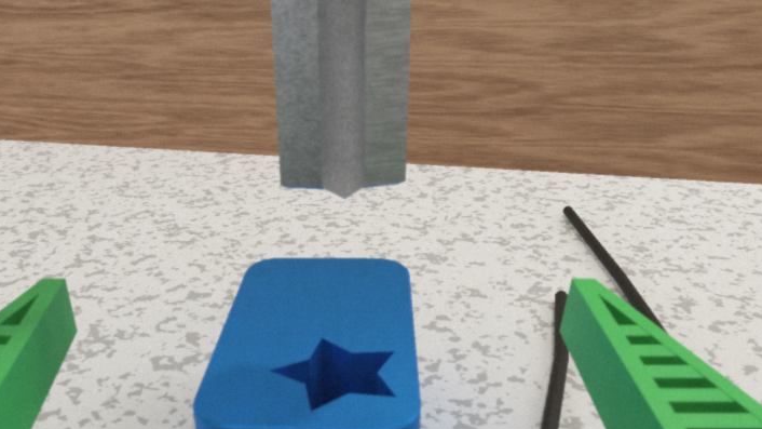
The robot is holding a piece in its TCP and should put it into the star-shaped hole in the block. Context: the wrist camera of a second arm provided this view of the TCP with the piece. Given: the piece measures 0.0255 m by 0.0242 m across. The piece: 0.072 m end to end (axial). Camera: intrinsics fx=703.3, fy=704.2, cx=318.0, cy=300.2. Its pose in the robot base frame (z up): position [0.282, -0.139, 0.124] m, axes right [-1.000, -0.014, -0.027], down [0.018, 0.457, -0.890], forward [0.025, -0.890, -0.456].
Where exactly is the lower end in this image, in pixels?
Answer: (342, 181)

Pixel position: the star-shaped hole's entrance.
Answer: (338, 371)

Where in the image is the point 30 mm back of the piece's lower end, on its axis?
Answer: (340, 27)

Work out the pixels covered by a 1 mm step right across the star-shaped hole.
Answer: 4.5

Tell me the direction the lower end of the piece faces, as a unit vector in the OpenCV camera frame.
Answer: [0.03, 0.89, 0.46]

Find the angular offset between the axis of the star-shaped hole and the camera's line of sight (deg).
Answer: 57°

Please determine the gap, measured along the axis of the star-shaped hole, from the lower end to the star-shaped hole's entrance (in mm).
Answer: 40.4 mm

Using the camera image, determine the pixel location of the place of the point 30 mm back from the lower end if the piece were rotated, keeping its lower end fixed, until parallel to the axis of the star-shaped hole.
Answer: (340, 27)

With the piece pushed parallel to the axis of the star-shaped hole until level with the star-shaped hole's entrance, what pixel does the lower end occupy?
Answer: (344, 347)

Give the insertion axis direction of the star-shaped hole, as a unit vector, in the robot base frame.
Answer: [0.00, 0.00, -1.00]

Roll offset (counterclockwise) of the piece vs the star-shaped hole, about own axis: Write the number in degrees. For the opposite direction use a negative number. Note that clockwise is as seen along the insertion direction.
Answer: 24

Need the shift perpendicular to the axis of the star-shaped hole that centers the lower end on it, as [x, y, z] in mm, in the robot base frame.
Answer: [1.5, 10.4, 0.0]

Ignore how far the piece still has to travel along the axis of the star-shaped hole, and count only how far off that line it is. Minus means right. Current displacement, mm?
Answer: -1.4 mm

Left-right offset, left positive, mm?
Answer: -1.4 mm

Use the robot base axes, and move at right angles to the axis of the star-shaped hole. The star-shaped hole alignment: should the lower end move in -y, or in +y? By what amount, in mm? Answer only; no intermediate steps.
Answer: +y, 10.4 mm

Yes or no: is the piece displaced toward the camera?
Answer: No
